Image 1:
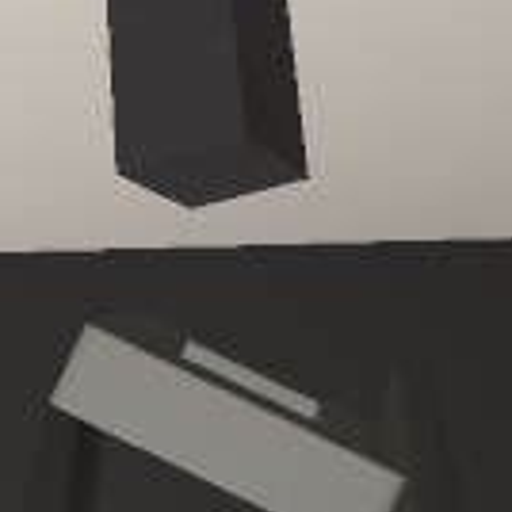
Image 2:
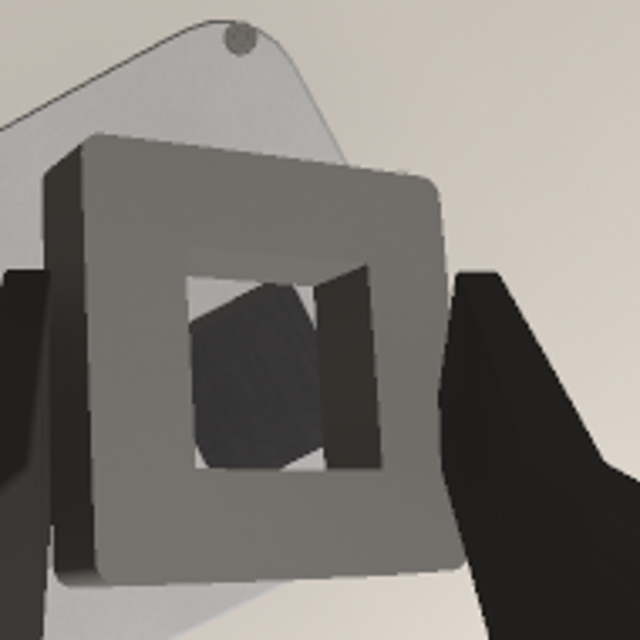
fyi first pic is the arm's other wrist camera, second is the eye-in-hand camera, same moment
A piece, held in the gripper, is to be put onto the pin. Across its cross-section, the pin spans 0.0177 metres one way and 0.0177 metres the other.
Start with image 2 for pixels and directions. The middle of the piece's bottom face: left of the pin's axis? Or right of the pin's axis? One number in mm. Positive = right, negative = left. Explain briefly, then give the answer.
Leading end at (234, 379), pin at (257, 391)
Gap along the axis ≈ 25.0 mm
Pushed straight on, it lands at (238, 357)
Its miss has a component of 19.8 px left
Scale that way ≈ 9.13 px/mm
Offset = 19.8 / 9.13 = 2.2 mm
=> -2.2
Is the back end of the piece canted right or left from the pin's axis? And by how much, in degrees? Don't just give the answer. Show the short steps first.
Leading end at (234, 379)
10 mm back along its center line: (291, 359)
If it were straight, that would be at (231, 390)
The difference has a component of 59.9 px right
At about 11.85 px/mm, that's 59.9 / 11.85 = 5.1 mm
Its back end leans asin(5.1 / 10) = 31° that way, so its leading end points left
=> 31° right
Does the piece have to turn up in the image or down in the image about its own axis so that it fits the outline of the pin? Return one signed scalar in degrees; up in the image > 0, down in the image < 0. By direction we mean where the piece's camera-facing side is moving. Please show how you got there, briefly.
Across its leading end, its midline runs from (223, 185) to (244, 582)
Matched to the pin, that would run from (140, 199) to (324, 555)
So it's rolled about 28° up in the image
=> -28
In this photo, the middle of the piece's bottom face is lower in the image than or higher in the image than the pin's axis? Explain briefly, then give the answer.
Leading end at (234, 379), pin at (257, 391)
Gap along the axis ≈ 25.0 mm
Pushed straight on, it lands at (238, 357)
Its miss has a component of 33.9 px up in the image
Scale that way ≈ 9.1 px/mm
Offset = 33.9 / 9.1 = 3.7 mm
=> higher
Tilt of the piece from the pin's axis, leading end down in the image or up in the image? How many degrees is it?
15° down
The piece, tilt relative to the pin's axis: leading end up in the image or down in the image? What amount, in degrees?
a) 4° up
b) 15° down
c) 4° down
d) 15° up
b
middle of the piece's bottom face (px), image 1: (251, 379)
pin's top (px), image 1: (215, 176)
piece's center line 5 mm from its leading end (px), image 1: (233, 417)
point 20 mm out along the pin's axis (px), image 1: (229, 334)
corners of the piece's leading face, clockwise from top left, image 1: (84, 320), (135, 308), (377, 424), (410, 478)
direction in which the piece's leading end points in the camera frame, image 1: [0.43, -0.90, 0.04]
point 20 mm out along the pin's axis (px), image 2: (257, 413)
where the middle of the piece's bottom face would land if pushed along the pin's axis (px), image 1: (232, 185)
